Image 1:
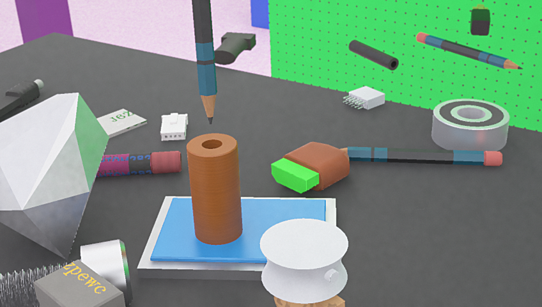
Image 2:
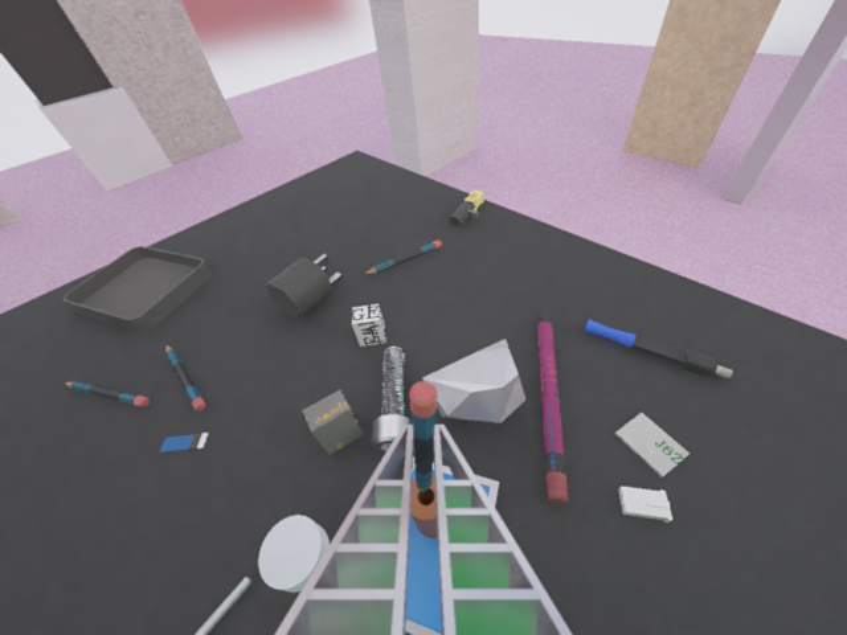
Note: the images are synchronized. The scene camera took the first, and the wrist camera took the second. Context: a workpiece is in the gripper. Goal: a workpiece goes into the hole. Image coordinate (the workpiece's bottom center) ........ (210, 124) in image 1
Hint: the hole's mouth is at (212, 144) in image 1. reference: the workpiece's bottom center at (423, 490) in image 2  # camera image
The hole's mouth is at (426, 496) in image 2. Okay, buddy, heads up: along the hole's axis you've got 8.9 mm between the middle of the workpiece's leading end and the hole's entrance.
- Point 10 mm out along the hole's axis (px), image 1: (210, 121)
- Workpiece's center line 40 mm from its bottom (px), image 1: (202, 21)
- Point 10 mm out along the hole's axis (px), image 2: (424, 489)
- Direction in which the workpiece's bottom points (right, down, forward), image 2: [0.00, 0.66, 0.75]
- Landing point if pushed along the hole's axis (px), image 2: (425, 496)
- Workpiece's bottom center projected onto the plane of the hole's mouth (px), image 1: (212, 144)

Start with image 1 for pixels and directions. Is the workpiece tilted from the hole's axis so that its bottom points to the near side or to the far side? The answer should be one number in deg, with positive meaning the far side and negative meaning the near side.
-6
